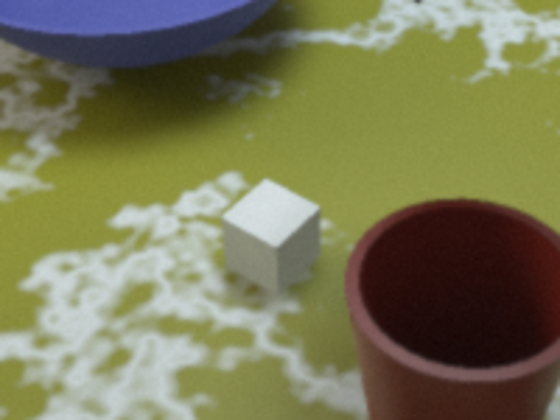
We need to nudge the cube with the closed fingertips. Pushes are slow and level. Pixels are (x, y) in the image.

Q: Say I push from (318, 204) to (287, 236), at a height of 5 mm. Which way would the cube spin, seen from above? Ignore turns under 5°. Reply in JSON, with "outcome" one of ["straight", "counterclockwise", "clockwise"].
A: {"outcome": "straight"}
